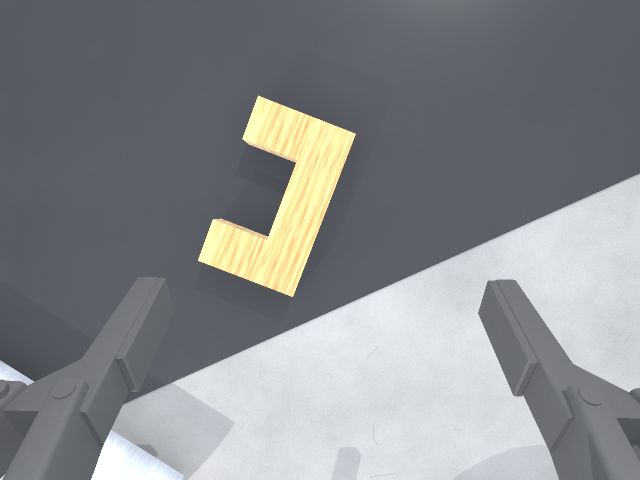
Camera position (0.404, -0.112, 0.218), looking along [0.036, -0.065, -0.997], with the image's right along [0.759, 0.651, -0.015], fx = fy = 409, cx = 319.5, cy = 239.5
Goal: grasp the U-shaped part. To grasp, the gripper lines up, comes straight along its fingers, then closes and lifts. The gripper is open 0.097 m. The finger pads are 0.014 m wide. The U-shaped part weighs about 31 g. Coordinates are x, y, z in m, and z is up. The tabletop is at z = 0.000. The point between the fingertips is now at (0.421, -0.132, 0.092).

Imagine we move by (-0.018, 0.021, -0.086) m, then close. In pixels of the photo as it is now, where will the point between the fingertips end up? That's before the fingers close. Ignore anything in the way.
(326, 207)

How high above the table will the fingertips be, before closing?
0.007 m

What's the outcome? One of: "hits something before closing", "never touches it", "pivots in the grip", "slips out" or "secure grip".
hits something before closing
